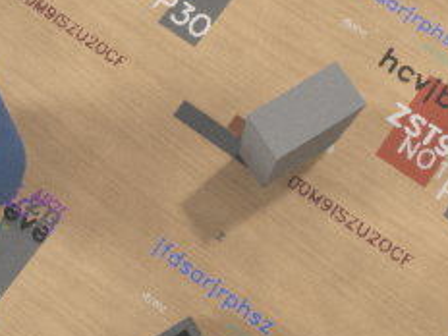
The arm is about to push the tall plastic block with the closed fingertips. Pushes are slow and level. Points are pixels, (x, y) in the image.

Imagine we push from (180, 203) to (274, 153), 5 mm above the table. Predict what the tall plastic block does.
It slides along with almost no turn.
